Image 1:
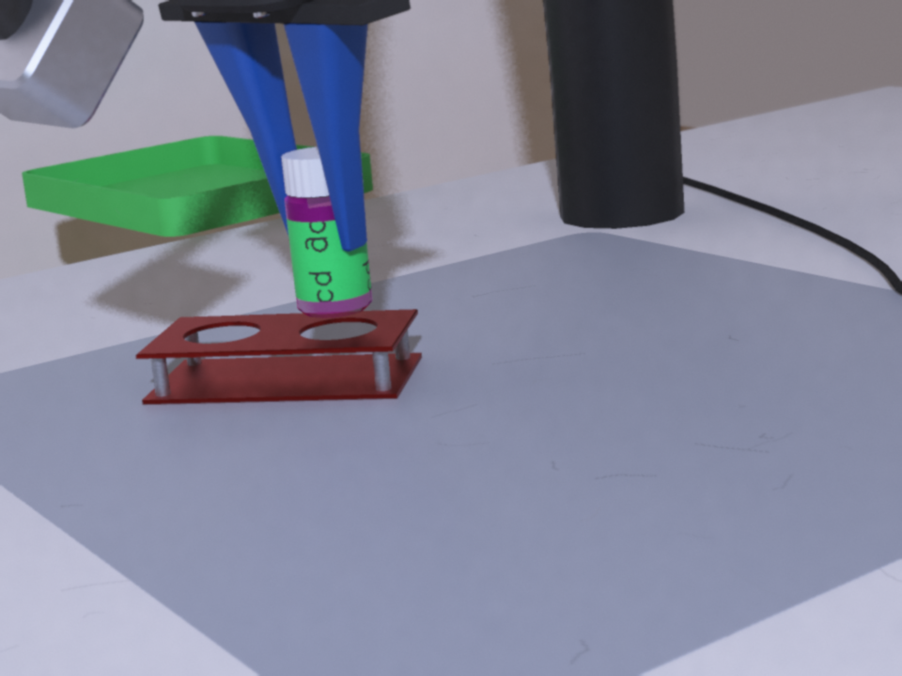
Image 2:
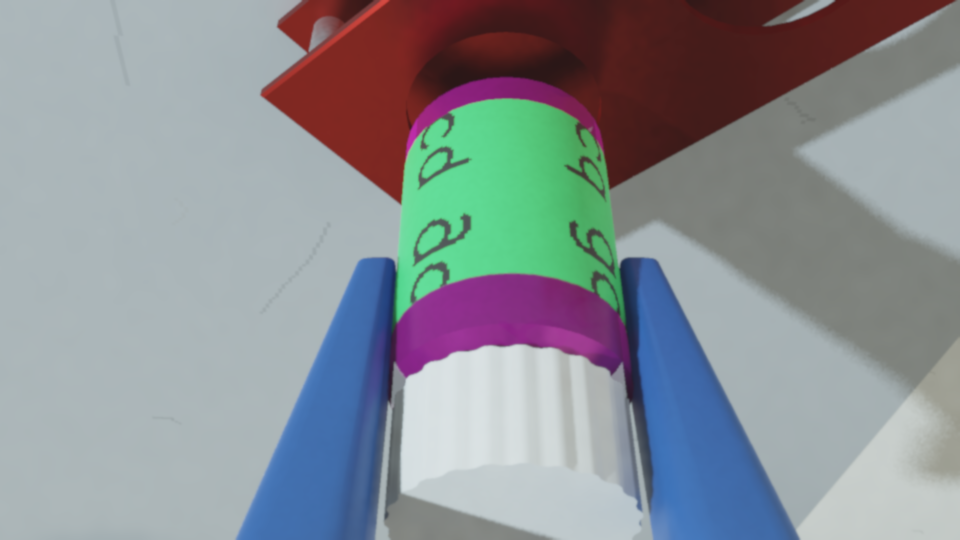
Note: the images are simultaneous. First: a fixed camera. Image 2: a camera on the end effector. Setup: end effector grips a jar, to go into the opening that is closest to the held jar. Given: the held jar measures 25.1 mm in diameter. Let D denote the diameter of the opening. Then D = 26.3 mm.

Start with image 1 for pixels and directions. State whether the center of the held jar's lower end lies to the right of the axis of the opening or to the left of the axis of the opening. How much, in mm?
0 mm
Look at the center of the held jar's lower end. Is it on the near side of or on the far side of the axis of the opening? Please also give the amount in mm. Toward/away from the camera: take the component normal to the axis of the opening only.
0 mm
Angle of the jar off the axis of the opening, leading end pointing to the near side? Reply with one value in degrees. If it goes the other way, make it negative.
0
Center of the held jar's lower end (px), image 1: [335, 309]
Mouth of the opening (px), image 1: [338, 328]
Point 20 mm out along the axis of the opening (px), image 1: [332, 270]
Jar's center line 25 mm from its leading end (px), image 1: [327, 235]
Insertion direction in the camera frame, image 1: [0.08, 0.96, 0.28]
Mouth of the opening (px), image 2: [503, 114]
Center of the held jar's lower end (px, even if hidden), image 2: [504, 146]
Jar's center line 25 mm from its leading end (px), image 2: [507, 295]
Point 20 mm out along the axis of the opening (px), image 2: [506, 222]
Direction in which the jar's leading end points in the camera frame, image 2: [0.00, -0.76, 0.65]
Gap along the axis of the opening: 7 mm
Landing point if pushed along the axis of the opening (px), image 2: [503, 112]
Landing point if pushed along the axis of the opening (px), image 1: [337, 328]
